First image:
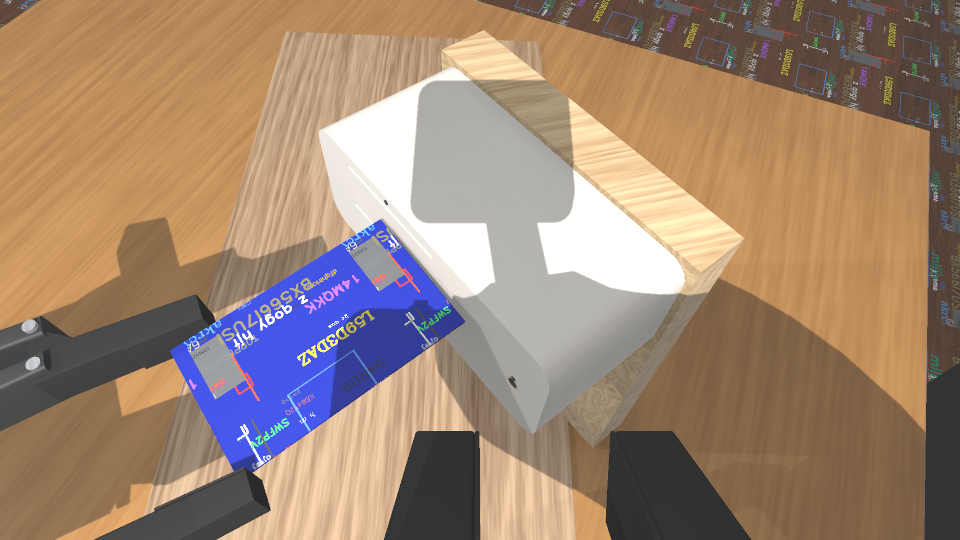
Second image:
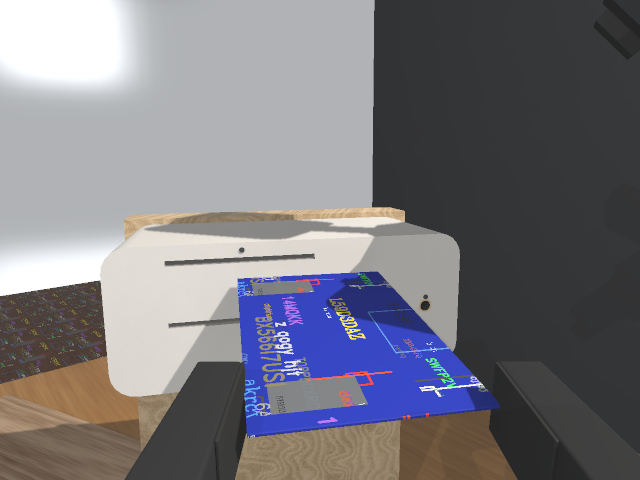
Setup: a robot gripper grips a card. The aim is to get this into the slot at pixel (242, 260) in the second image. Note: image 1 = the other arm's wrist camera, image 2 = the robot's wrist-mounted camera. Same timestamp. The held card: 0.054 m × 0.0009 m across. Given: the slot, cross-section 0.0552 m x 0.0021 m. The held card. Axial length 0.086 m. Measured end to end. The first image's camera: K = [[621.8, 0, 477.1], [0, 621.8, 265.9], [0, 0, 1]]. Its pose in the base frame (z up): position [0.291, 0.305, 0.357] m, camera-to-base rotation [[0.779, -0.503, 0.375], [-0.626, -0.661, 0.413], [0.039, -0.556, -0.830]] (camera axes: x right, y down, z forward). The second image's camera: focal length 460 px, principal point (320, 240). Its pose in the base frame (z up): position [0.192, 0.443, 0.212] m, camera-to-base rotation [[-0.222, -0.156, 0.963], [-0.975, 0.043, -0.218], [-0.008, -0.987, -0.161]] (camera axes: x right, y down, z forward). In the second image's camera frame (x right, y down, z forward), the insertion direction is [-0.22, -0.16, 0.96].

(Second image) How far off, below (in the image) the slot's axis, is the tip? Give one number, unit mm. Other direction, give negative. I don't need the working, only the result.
7
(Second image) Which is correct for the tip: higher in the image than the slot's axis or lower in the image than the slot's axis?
lower
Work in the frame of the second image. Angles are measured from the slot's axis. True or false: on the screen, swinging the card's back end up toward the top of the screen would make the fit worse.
False
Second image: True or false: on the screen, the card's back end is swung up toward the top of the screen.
False
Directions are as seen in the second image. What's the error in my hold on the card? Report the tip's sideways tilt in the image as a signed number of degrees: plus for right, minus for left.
2°
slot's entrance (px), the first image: (387, 209)
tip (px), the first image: (420, 267)
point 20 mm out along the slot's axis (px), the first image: (340, 235)
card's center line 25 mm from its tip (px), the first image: (362, 306)
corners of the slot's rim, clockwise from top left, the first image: (347, 163), (431, 255), (431, 259), (347, 167)
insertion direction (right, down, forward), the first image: [0.78, -0.50, 0.37]
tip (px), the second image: (309, 275)
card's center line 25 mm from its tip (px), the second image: (322, 301)
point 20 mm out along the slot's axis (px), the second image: (245, 272)
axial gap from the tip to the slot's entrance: 3 mm
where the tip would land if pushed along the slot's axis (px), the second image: (307, 273)
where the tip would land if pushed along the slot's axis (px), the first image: (427, 263)
